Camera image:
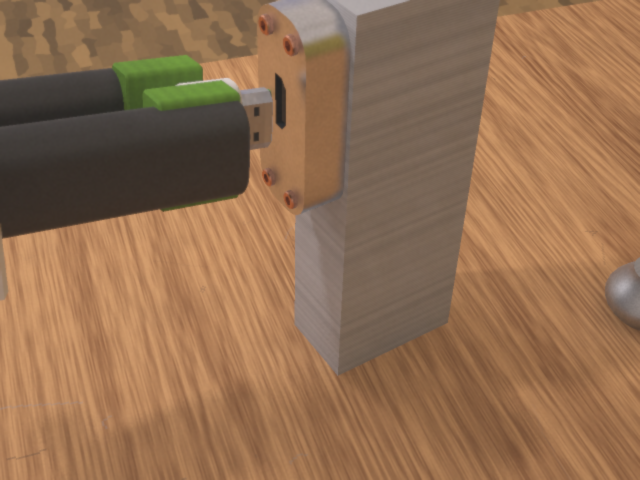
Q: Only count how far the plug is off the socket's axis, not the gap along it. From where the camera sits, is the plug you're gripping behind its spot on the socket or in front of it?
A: In front

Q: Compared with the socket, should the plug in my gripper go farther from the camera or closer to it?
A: It should go farther from the camera.

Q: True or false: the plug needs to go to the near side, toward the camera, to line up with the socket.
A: False

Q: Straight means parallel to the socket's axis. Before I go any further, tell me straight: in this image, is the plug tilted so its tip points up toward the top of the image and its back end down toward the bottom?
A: No

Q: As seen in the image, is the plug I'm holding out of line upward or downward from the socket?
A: downward

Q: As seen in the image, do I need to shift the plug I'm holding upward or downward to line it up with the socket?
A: upward

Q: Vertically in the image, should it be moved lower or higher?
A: Higher

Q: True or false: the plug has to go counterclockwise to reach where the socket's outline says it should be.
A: False.

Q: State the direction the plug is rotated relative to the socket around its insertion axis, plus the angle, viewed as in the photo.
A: counterclockwise, 11°
